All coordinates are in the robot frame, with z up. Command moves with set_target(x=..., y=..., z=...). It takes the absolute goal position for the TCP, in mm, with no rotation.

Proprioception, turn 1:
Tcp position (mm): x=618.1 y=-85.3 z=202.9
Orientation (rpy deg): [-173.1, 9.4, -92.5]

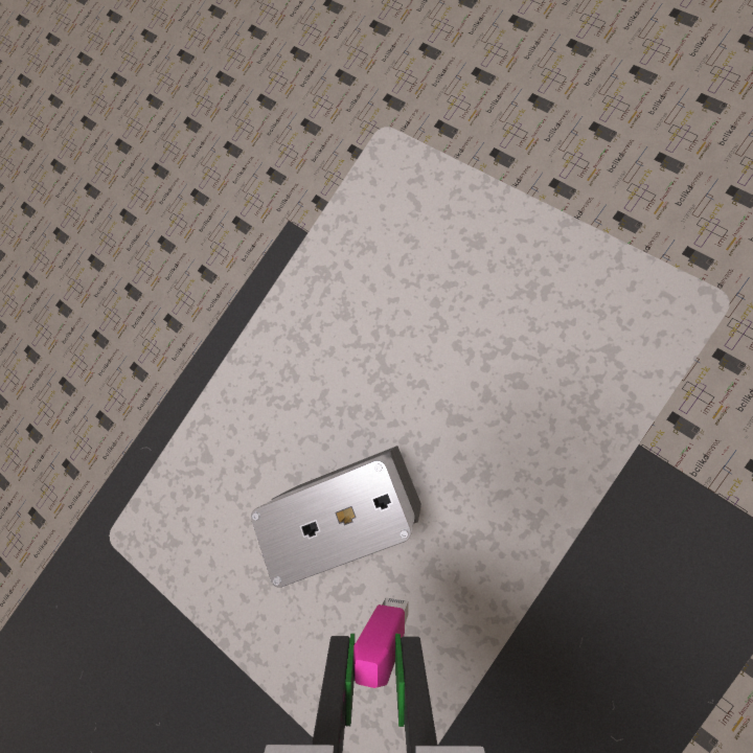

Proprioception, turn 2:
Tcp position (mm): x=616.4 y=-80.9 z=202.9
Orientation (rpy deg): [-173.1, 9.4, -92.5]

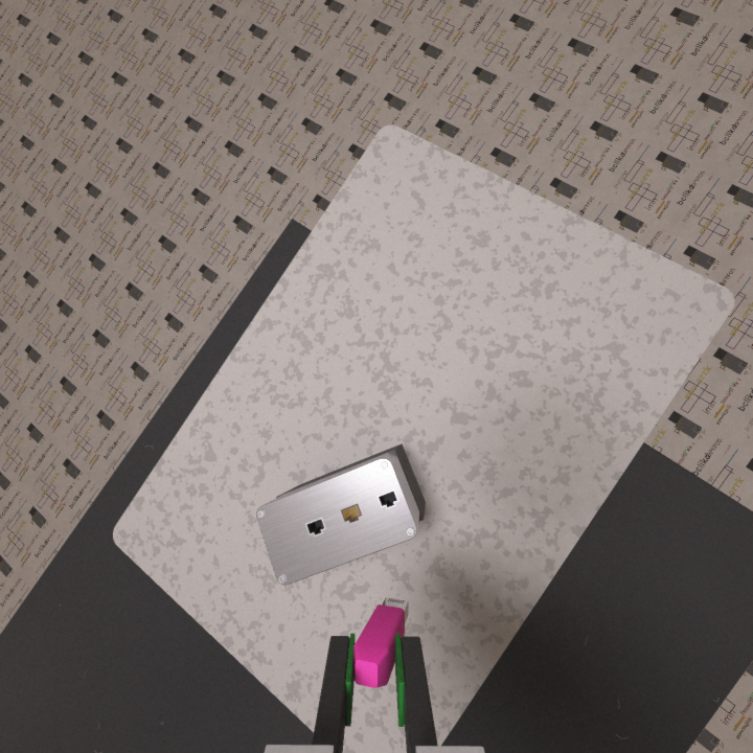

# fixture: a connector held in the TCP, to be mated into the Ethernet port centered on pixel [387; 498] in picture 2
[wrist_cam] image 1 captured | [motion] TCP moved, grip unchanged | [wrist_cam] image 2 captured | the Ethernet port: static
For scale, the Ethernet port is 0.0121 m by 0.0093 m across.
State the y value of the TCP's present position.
-80.9 mm

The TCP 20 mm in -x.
set_target(x=596.4, y=-80.9, z=202.9)

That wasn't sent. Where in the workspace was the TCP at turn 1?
x=618.1 y=-85.3 z=202.9
